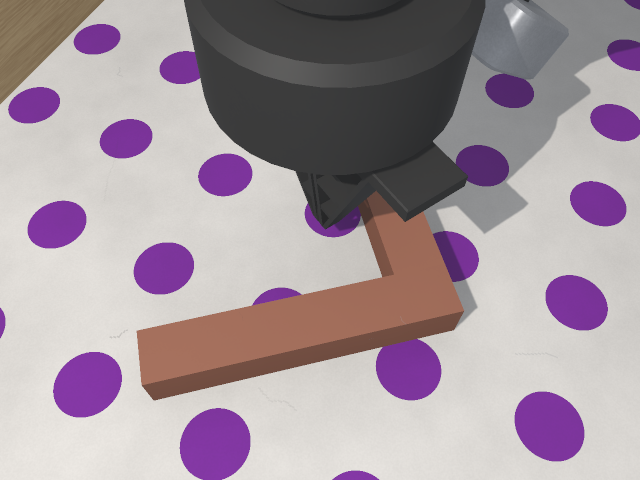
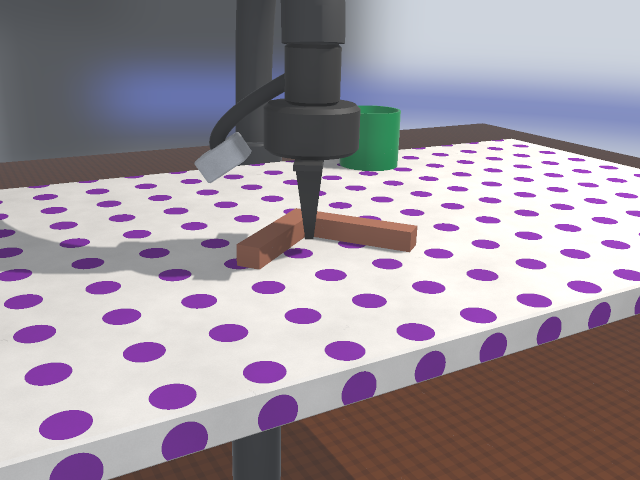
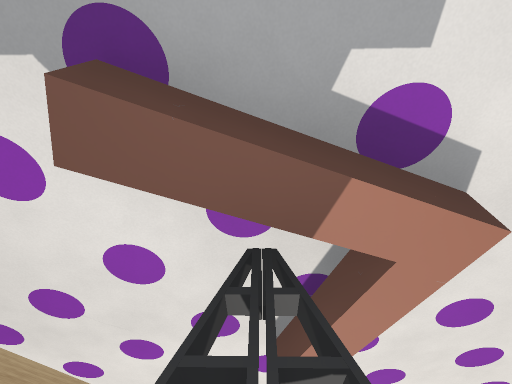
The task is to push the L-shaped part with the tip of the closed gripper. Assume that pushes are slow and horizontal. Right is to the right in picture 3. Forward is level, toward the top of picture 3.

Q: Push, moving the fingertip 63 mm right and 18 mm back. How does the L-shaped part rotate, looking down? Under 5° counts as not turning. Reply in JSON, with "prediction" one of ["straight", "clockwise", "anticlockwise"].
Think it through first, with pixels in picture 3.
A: The push goes from (261, 255) to (421, 288).
In picture 3, it goes mostly right.
The center of mass is at (318, 261). Projected to the push's height, it's at (320, 268).
The push's line passes through the center of mass.
Pushing right, through the center of mass, slides it with almost no turn.
Answer: {"prediction": "straight"}

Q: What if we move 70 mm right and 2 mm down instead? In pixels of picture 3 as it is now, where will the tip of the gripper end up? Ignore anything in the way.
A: (458, 253)
